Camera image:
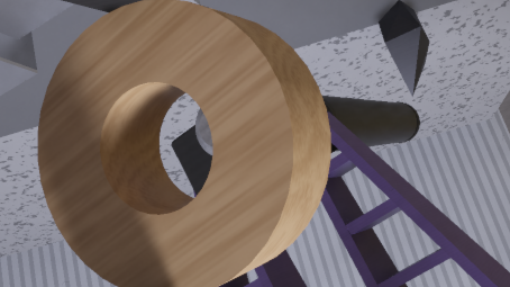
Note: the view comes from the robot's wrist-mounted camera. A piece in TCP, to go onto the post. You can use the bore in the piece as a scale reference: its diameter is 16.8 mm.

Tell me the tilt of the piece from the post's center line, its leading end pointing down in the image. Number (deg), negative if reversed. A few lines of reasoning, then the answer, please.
Leading end at (208, 143)
10 mm back along its center line: (172, 146)
If it were straight, that would be at (171, 146)
The difference has a component of 0.5 px down in the image
At about 7.55 px/mm, that's 0.5 / 7.55 = 0.1 mm
Its tail end leans asin(0.1 / 10) = 1° that way, so its leading end points up in the image
So: -1
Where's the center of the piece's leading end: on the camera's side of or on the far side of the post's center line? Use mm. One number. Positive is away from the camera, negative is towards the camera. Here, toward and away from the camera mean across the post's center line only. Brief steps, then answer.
Leading end at (208, 143), post at (217, 126)
Gap along the axis ≈ 23.8 mm
Pushed straight on, it lands at (273, 139)
Its miss has a component of 55.0 px towards the camera
Scale that way ≈ 4.95 px/mm
Offset = 55.0 / 4.95 = 11.1 mm
So: -11.1
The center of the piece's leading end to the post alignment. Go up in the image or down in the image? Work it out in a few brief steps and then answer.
Leading end at (208, 143), post at (217, 126)
Gap along the axis ≈ 23.8 mm
Pushed straight on, it lands at (273, 139)
Its miss has a component of 15.1 px down in the image
Scale that way ≈ 5.51 px/mm
Offset = 15.1 / 5.51 = 2.7 mm
So: Up
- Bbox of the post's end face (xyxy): [199, 105, 236, 147]
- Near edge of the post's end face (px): (236, 125)
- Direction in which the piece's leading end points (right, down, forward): [0.39, 0.00, 0.92]
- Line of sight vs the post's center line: 28 degrees
